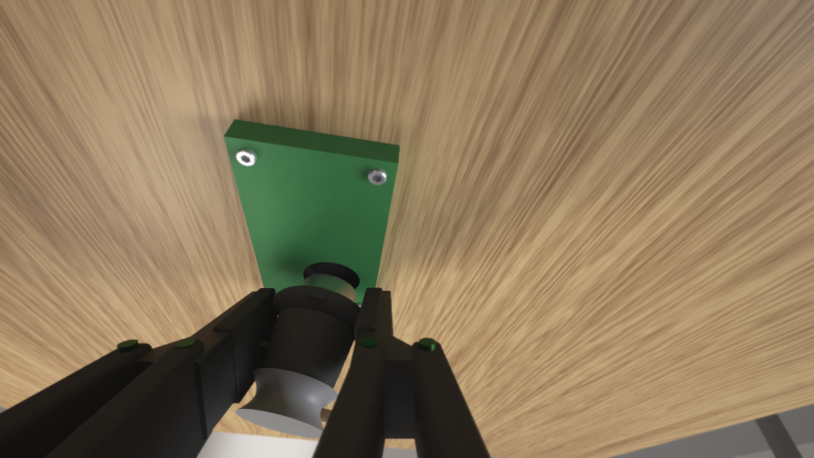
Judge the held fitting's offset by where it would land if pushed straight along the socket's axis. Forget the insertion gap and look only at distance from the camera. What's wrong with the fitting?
Too far from the camera.
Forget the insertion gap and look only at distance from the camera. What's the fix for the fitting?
Move it toward the camera.
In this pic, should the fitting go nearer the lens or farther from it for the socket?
Nearer
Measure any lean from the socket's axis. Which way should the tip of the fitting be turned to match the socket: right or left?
Left
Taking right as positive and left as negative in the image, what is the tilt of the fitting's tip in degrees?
7.4°
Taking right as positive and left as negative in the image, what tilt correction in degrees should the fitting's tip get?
-7.4°
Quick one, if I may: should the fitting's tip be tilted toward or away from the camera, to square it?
Away
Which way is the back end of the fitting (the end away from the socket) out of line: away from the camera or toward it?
Away from the camera
